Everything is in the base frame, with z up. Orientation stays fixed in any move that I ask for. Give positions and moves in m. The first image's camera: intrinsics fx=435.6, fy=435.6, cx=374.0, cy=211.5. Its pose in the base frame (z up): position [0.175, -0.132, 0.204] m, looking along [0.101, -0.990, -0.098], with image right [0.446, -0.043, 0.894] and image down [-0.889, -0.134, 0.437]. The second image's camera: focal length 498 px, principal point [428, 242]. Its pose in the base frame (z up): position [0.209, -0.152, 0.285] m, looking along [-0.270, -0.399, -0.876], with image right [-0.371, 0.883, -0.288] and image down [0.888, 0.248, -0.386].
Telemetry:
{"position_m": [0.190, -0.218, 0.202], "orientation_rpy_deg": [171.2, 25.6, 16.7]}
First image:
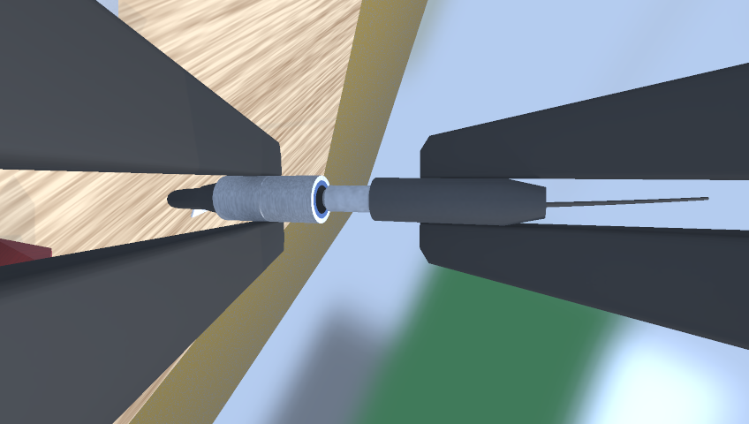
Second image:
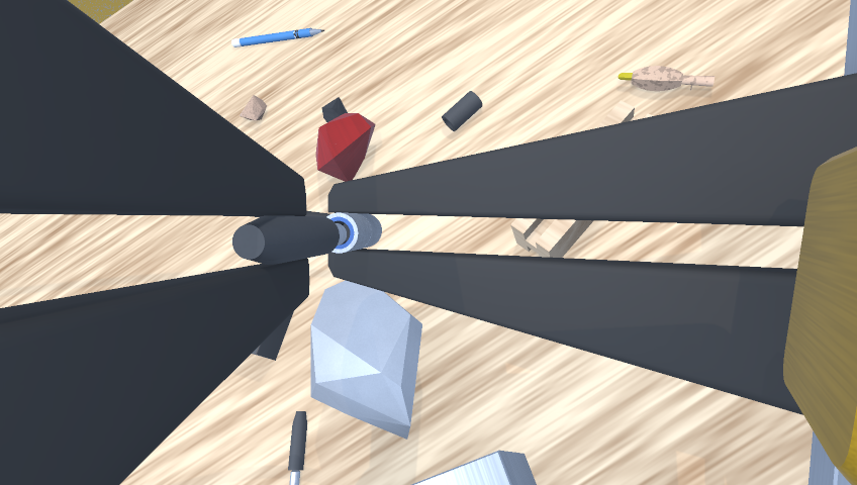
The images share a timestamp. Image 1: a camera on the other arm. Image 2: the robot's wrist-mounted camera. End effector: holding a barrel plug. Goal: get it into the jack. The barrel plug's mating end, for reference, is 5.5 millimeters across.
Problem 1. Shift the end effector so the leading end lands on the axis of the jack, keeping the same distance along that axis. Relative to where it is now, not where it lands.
[0.000, 0.000, 0.000]
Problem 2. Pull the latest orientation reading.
[171.2, 25.6, 16.7]
